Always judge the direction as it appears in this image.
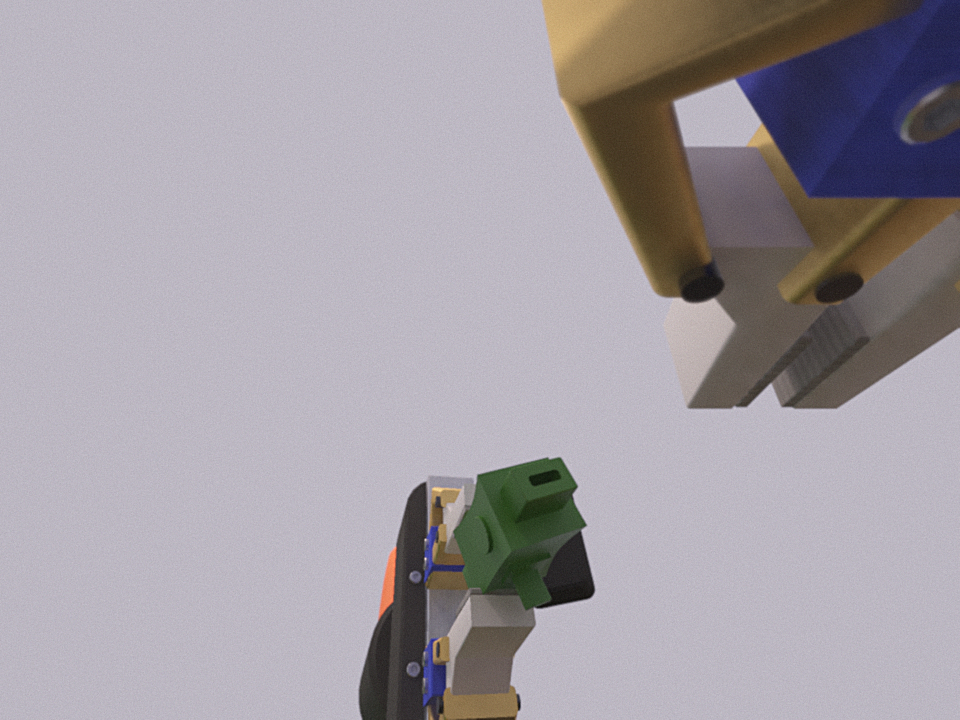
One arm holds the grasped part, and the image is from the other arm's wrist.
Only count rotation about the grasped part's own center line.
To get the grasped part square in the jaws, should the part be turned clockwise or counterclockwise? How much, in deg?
18.9° clockwise
